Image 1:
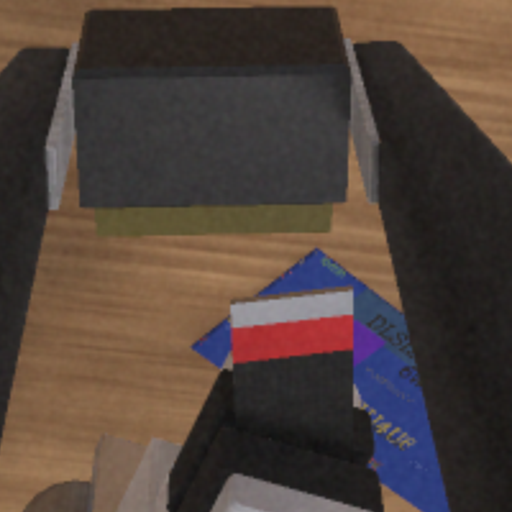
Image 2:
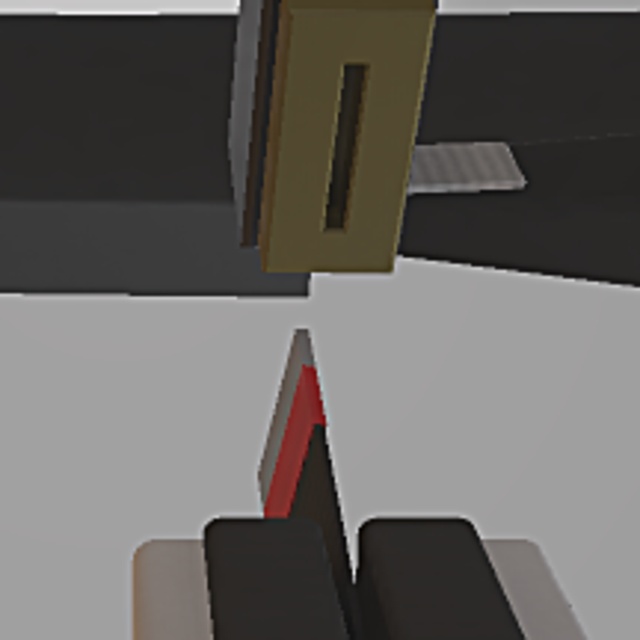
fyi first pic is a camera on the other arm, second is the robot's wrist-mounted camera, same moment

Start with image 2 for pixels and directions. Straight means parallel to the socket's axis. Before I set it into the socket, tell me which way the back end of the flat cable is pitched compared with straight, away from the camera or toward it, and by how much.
Away from the camera by 2°
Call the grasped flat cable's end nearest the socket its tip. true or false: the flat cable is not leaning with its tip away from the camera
true
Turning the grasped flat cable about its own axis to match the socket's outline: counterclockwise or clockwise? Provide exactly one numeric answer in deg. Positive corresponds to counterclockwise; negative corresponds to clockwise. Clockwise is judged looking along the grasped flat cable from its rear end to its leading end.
+6
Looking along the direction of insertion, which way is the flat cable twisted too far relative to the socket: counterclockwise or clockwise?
clockwise
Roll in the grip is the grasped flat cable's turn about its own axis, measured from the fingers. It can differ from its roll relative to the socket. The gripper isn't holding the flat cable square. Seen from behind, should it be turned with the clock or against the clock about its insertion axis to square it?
It should be turned against the clock.
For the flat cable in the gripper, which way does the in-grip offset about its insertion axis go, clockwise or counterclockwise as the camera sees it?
clockwise
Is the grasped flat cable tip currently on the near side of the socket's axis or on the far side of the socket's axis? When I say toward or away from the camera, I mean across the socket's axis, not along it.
Far side
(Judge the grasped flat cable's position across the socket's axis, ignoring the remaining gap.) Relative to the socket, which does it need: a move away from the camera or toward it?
toward
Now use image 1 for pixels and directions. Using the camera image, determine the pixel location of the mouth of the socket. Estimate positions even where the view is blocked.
[213, 203]
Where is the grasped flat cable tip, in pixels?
[291, 294]
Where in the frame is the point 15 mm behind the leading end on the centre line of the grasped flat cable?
[293, 381]
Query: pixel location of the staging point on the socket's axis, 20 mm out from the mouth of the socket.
[215, 329]
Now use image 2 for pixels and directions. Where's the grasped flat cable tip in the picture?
[282, 405]
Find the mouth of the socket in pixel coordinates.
[344, 152]
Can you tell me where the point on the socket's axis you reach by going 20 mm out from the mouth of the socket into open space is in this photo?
[376, 303]
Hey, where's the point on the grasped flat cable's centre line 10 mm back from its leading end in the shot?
[298, 501]
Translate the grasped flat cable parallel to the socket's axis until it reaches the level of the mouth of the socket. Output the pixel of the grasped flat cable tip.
[261, 245]
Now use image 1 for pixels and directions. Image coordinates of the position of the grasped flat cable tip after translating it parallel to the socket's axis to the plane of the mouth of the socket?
[294, 170]
